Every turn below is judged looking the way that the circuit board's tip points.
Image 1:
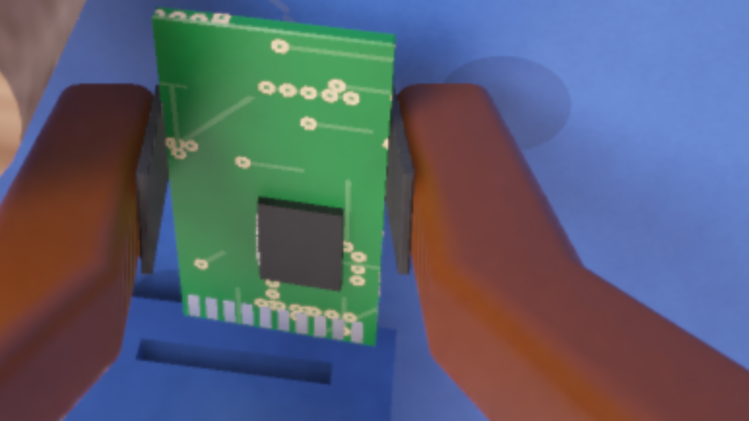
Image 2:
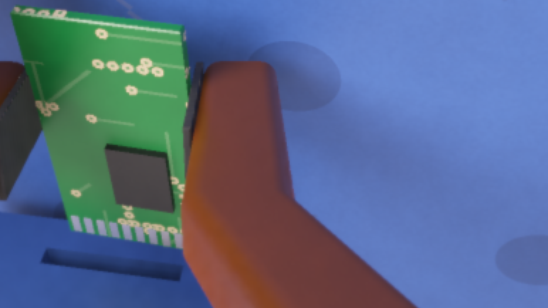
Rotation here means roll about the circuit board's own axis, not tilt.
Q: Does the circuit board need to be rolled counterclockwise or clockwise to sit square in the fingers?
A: counterclockwise
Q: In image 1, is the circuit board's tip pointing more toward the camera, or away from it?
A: away
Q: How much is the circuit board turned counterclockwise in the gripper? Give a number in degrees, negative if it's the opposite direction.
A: -11
